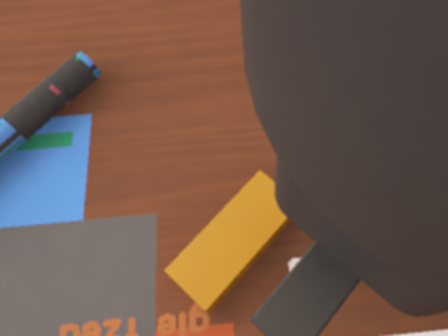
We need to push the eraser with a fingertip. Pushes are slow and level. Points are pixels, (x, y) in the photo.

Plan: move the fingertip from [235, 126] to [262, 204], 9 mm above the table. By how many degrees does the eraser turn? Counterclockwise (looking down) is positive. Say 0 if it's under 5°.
-23
